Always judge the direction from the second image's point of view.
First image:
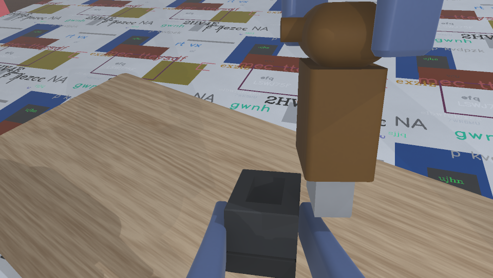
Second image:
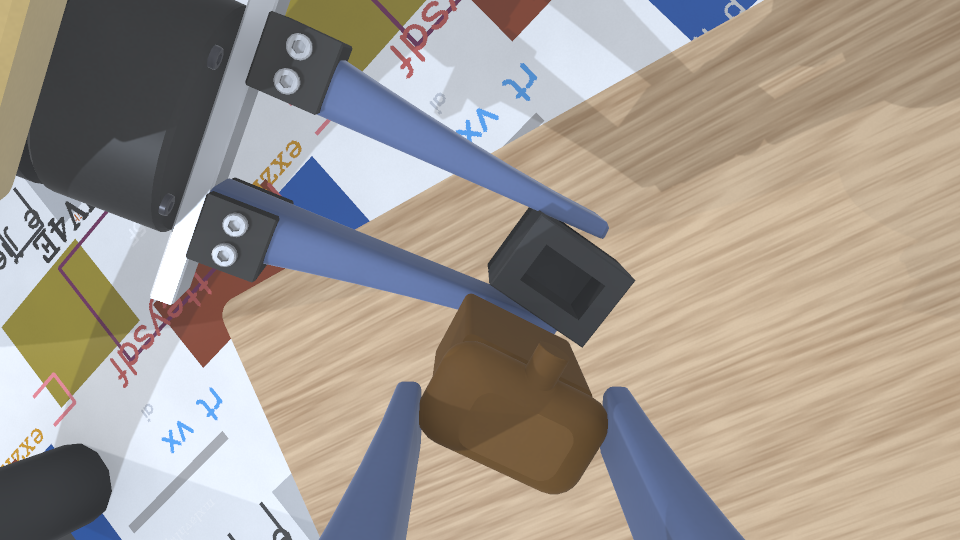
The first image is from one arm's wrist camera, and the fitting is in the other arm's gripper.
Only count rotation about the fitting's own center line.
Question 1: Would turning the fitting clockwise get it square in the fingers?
No

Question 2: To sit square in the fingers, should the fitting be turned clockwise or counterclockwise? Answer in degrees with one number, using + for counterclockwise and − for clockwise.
+26

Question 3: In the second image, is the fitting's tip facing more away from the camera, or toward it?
Away
